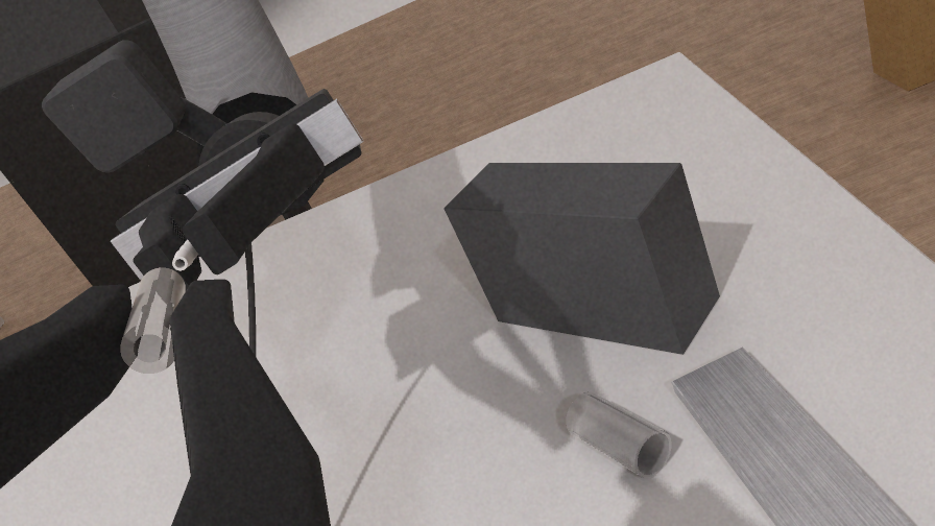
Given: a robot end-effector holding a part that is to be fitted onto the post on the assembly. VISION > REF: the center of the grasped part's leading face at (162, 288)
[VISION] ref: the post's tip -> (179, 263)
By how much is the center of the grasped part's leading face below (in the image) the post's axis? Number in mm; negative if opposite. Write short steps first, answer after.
Leading end at (162, 288), post at (179, 263)
Gap along the axis ≈ 26.6 mm
Pushed straight on, it lands at (187, 255)
Its miss has a component of 7.9 px toward the top of the picture
Scale that way ≈ 4.23 px/mm
Offset = 7.9 / 4.23 = 1.9 mm
=> -1.9
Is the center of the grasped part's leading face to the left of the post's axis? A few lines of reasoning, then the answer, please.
Leading end at (162, 288), post at (179, 263)
Gap along the axis ≈ 26.6 mm
Pushed straight on, it lands at (187, 255)
Its miss has a component of 8.2 px to the right
Scale that way ≈ 4.53 px/mm
Offset = 8.2 / 4.53 = 1.8 mm
=> no
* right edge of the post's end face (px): (187, 263)
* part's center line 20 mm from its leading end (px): (155, 319)
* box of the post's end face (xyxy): [172, 256, 187, 270]
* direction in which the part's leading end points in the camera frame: [-0.29, -0.25, 0.92]
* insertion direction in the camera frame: [-0.15, -0.25, 0.96]
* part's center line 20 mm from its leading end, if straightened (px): (138, 320)
